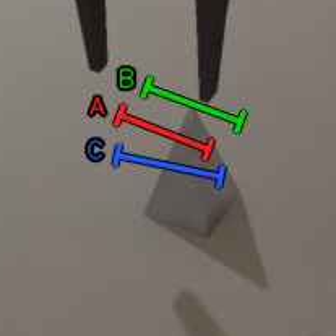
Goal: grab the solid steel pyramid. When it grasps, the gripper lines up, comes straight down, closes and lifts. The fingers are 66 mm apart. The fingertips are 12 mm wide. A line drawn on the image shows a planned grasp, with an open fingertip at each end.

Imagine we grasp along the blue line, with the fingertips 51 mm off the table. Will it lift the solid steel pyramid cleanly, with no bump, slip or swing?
No.
